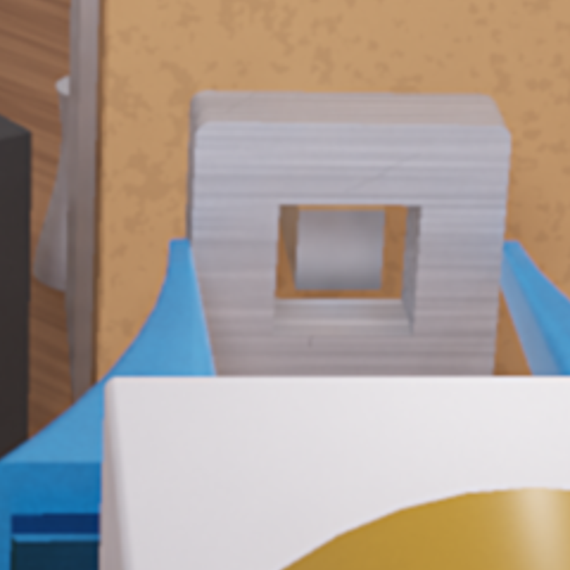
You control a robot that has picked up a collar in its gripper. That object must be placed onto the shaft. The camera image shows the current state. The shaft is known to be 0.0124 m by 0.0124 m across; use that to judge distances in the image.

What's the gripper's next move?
Shift the collar 4 mm further from the camera. Then slide it straight on.
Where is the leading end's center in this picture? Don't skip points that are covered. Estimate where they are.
(336, 235)
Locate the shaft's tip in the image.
(340, 249)
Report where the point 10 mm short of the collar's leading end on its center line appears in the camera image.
(344, 262)
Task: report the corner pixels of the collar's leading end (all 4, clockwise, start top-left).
(189, 89), (497, 93), (476, 373), (179, 373)
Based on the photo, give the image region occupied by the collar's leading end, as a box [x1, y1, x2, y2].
[179, 89, 497, 373]
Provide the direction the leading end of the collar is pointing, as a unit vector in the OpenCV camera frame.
[-0.13, -0.37, 0.92]
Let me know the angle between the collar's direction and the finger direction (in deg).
0 deg
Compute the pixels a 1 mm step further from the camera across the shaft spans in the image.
6.4
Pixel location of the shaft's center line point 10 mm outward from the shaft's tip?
(347, 277)
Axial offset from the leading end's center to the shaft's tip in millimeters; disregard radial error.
5 mm
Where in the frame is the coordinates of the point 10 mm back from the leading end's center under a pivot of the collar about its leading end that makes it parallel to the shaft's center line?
(344, 262)
